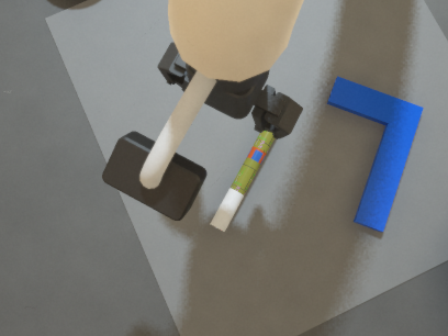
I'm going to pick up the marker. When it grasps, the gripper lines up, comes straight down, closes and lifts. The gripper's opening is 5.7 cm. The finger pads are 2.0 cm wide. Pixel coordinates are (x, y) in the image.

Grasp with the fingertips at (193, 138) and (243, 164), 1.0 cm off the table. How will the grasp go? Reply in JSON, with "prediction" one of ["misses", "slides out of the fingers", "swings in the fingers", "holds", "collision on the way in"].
{"prediction": "collision on the way in"}
